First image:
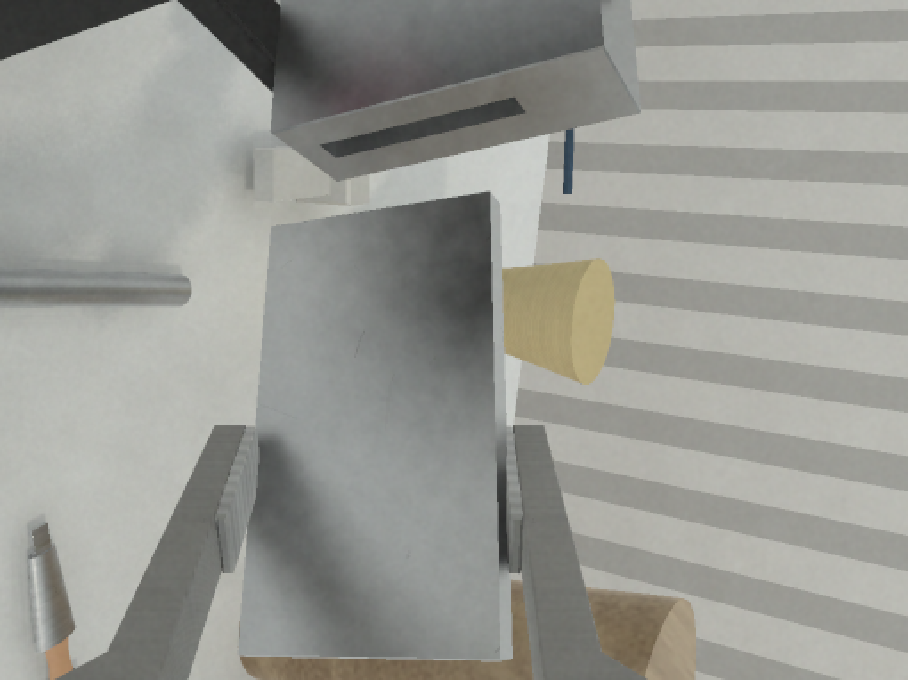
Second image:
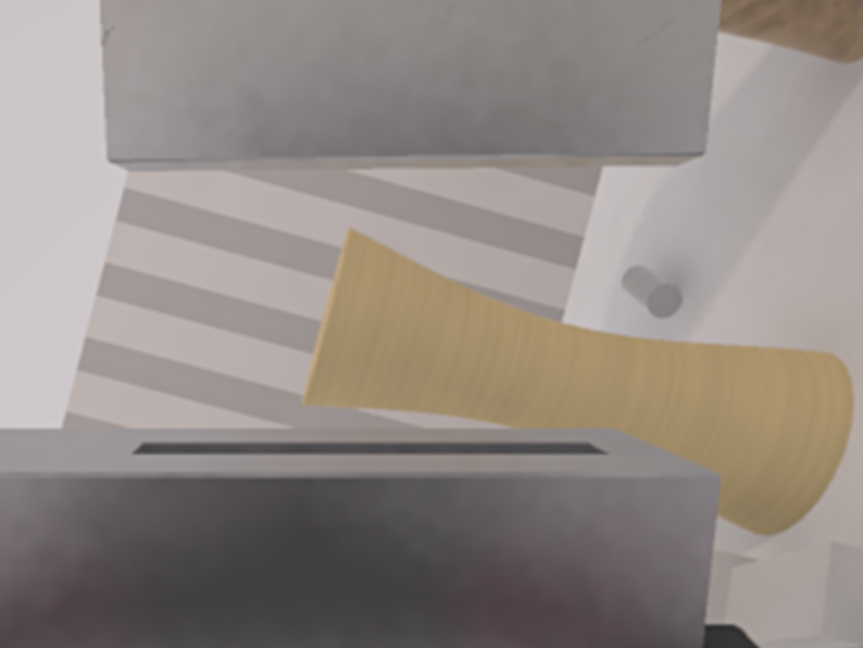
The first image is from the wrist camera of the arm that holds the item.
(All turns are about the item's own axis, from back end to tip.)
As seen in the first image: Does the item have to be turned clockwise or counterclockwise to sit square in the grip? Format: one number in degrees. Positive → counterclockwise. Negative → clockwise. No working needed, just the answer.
-21
